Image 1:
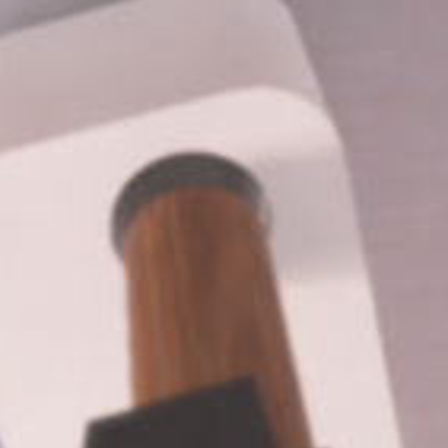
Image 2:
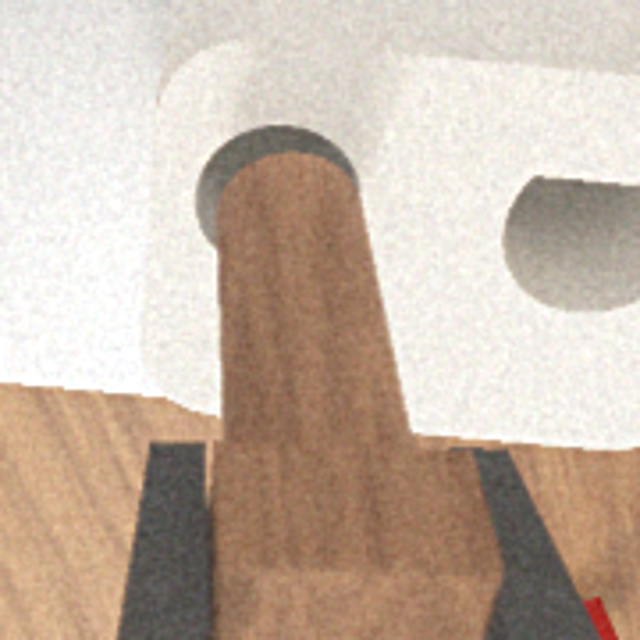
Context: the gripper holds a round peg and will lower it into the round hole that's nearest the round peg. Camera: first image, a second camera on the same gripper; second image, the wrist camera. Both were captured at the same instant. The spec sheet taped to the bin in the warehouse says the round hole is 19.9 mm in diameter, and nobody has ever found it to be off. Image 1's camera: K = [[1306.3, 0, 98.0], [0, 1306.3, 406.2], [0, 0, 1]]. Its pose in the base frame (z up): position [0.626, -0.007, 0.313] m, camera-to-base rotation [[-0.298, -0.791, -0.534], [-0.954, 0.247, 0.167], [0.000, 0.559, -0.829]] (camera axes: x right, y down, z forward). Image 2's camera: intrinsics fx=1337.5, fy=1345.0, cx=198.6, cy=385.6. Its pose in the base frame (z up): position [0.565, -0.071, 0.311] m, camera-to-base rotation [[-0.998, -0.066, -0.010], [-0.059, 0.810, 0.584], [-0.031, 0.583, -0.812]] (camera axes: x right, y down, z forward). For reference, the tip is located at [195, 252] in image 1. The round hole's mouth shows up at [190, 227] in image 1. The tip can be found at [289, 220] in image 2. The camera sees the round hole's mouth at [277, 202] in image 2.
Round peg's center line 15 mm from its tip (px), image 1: [204, 319]
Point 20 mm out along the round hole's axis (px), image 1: [201, 308]
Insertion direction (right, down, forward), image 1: [0.00, -0.56, 0.83]
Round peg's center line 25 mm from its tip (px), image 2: [304, 342]
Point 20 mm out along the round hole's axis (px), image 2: [280, 291]
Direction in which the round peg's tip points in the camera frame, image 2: [-0.01, -0.59, 0.81]
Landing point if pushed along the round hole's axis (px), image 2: [288, 203]
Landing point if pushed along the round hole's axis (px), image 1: [193, 236]
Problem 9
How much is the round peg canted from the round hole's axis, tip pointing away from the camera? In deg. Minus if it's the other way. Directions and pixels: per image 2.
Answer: -1
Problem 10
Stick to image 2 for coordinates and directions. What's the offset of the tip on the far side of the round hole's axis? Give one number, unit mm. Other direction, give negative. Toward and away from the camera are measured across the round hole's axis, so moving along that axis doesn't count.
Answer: 0
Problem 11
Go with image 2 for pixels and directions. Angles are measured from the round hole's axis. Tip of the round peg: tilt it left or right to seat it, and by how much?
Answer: Right by 2°
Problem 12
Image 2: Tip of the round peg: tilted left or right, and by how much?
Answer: Left by 2°
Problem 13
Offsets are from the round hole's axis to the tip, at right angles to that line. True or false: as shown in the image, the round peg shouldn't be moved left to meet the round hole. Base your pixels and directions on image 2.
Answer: False
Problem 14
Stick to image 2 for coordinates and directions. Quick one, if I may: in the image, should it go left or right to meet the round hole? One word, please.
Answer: left
